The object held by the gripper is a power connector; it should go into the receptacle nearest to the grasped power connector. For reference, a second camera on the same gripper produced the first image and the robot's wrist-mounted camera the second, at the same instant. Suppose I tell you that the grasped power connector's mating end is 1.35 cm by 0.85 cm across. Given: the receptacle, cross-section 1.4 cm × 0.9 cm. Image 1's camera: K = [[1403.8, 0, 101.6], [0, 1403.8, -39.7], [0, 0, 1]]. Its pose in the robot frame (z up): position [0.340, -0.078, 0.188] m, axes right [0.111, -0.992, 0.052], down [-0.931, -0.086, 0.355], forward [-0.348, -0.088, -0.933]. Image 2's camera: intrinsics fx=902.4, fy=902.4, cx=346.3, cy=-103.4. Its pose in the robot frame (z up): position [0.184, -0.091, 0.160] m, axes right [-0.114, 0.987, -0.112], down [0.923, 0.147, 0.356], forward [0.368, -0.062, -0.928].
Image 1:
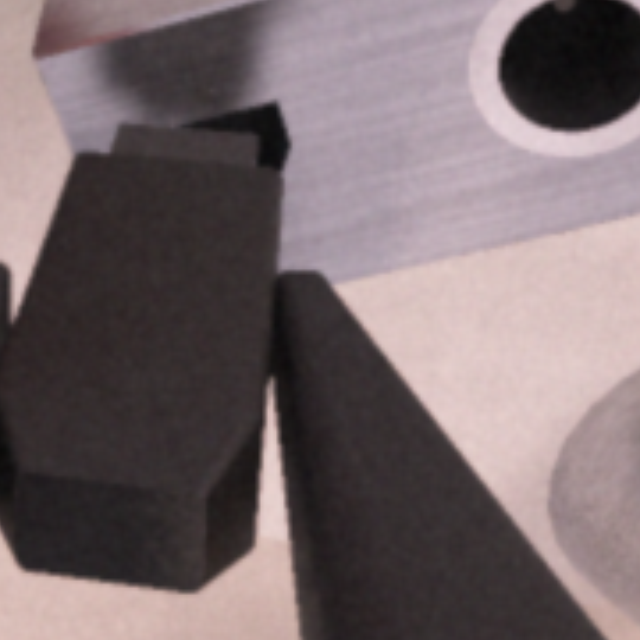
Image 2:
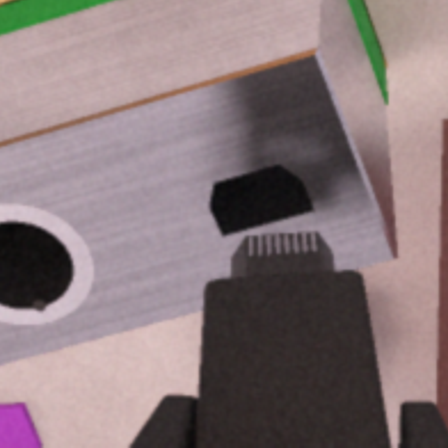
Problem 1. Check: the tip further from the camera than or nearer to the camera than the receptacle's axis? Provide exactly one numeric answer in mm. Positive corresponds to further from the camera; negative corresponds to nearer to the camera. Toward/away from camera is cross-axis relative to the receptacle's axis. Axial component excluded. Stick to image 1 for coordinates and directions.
-3.4
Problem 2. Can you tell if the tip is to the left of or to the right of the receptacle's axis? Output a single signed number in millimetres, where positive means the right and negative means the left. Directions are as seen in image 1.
-3.8
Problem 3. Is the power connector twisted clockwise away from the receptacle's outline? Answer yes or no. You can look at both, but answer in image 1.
Yes
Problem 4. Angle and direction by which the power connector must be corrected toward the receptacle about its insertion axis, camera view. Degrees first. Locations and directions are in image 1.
19° counterclockwise
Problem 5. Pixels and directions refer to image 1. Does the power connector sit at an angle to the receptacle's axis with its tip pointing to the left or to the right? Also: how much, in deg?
right, 6 degrees
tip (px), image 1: (187, 165)
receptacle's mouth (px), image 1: (224, 153)
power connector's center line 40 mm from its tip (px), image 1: (127, 444)
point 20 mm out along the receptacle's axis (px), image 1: (228, 266)
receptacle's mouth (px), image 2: (257, 198)
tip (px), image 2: (282, 258)
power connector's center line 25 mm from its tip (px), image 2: (290, 424)
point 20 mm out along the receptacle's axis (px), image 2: (242, 305)
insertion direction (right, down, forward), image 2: [0.00, -0.32, 0.95]
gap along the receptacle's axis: 8.0 mm
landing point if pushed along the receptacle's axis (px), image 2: (285, 218)
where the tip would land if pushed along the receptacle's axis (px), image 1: (187, 124)
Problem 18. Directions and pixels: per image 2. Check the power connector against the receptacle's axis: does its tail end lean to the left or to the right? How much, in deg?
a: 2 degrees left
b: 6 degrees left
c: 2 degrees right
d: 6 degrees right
d
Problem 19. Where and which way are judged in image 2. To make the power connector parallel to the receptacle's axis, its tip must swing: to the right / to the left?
right
